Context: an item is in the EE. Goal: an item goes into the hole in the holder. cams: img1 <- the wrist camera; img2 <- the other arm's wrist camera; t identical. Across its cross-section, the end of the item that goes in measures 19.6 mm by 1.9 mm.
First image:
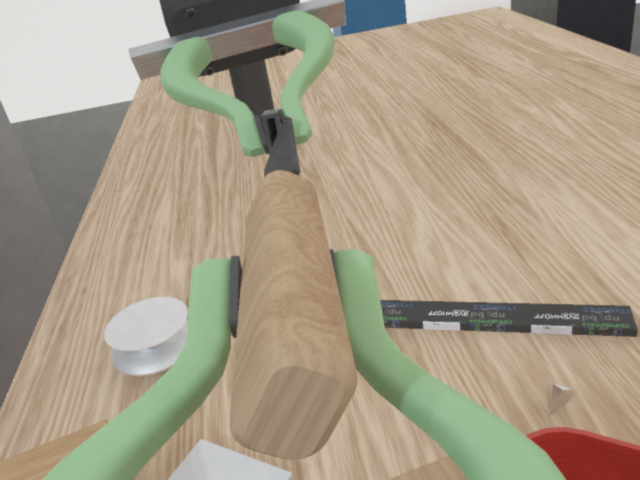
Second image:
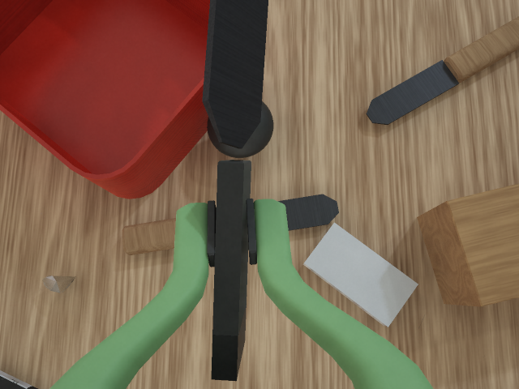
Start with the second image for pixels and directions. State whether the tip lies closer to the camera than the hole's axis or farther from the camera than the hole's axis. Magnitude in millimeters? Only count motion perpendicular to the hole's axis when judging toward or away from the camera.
Closer, 3.3 mm
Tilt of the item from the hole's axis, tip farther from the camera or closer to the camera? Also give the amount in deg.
Closer, 10°
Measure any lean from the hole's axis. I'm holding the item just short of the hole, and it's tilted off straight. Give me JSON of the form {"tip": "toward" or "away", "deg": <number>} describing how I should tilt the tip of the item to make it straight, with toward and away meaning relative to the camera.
{"tip": "away", "deg": 10}
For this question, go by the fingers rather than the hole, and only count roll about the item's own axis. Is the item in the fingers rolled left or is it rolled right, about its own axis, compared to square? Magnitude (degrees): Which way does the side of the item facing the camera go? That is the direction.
Left, 26°
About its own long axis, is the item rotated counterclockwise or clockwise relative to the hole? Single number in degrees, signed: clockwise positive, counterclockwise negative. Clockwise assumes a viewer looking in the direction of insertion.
+33
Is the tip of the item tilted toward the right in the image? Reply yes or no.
no
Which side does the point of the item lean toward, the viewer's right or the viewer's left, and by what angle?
The viewer's left, 2°
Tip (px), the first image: (277, 138)
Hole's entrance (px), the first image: (276, 148)
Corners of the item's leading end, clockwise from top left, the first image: (280, 127), (282, 128), (274, 148), (272, 147)
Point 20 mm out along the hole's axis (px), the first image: (276, 153)
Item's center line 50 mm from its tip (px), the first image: (280, 187)
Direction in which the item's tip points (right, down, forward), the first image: [-0.08, -0.42, 0.91]
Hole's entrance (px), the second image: (236, 160)
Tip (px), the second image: (230, 145)
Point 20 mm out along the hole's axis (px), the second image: (239, 76)
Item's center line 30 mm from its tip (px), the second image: (239, 22)
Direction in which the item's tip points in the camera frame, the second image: [-0.06, 0.99, -0.10]
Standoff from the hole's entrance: 3.5 mm
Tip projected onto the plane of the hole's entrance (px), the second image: (230, 160)
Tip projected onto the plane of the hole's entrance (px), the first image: (277, 137)
